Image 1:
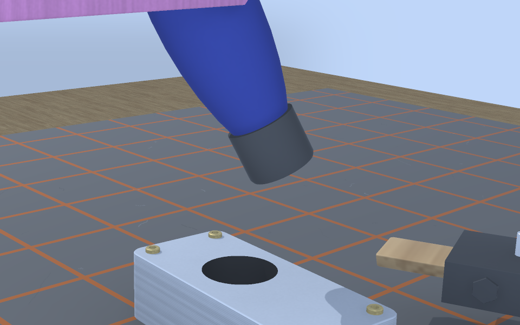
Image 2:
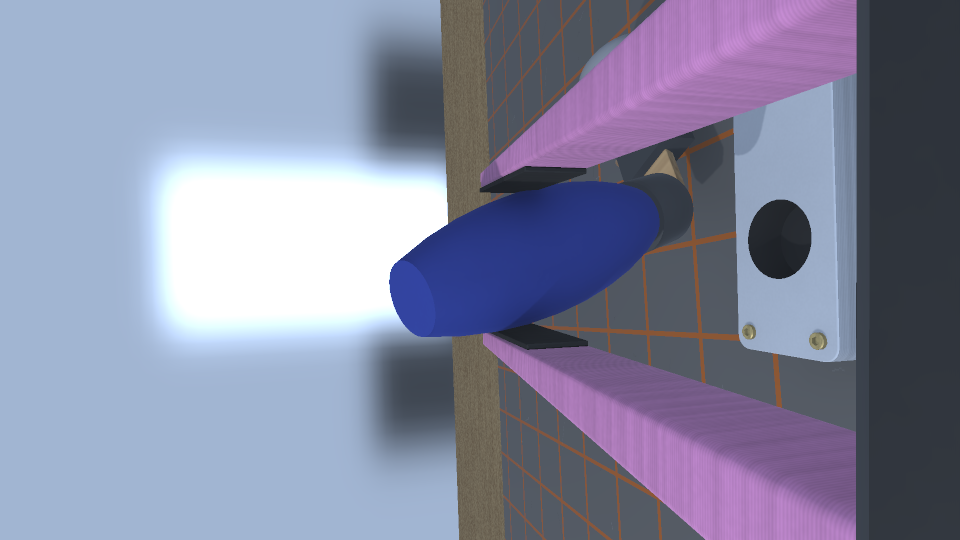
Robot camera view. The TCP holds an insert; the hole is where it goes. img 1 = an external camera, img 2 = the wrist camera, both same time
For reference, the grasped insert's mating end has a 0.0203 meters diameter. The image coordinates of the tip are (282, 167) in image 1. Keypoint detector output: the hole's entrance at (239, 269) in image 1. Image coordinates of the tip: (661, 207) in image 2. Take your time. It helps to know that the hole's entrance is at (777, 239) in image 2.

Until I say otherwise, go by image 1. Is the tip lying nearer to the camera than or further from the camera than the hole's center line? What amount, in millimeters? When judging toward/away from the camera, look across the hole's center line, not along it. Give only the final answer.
3 mm nearer
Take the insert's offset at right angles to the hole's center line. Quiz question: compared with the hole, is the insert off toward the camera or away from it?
Toward it
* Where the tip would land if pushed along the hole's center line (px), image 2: (757, 208)
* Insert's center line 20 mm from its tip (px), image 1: (253, 106)
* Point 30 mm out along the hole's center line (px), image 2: (688, 239)
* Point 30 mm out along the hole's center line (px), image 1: (242, 174)
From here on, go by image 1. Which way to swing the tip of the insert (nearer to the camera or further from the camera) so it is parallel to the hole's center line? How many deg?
3° nearer
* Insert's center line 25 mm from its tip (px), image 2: (609, 226)
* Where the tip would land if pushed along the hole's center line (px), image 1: (278, 274)
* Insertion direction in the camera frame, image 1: [-0.03, 0.97, 0.26]
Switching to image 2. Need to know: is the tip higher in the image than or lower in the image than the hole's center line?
Higher
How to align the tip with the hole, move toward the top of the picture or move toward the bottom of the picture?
Down
